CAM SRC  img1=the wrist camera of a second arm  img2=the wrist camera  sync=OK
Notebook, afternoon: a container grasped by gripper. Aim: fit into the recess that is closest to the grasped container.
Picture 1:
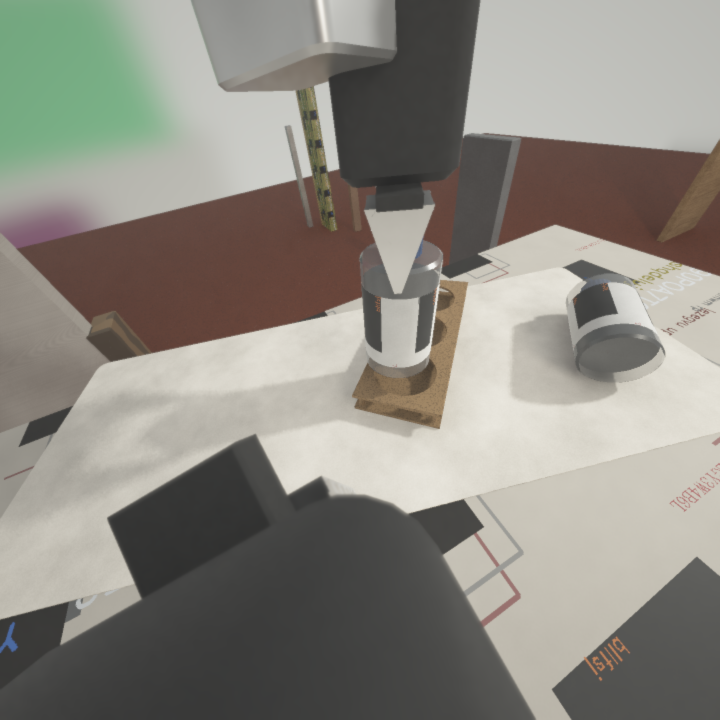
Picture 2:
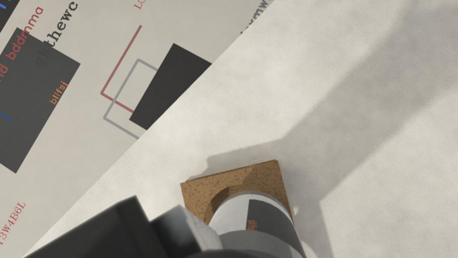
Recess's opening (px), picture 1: (404, 371)
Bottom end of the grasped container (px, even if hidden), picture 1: (397, 357)
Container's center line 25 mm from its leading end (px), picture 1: (398, 333)
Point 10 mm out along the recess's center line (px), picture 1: (404, 362)
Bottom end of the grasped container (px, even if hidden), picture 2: (251, 230)
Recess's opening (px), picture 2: (241, 223)
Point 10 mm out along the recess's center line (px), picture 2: (241, 227)
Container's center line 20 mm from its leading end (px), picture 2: (251, 243)
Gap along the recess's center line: 13.5 mm
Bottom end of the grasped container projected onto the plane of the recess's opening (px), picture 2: (251, 224)
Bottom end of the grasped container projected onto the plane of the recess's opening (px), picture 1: (397, 368)
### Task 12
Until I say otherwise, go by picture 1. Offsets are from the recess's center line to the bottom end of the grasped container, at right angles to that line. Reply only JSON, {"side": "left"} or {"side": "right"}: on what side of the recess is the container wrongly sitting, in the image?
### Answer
{"side": "left"}
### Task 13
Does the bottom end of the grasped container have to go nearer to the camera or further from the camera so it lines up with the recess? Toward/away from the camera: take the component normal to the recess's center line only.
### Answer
Nearer
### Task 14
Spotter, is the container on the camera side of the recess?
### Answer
No
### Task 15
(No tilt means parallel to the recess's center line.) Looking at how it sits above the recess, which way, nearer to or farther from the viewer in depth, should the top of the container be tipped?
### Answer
Toward the viewer
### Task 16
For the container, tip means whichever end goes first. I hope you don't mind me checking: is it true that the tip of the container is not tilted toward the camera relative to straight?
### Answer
No
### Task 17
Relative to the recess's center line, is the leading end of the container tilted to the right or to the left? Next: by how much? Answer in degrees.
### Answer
3° left
